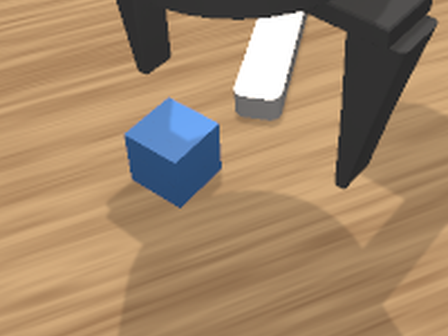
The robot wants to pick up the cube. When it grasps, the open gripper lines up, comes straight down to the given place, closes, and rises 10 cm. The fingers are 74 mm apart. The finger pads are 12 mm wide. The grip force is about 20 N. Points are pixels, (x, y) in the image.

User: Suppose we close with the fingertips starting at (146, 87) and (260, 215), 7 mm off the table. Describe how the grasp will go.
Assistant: It's held firmly, and lifts cleanly.
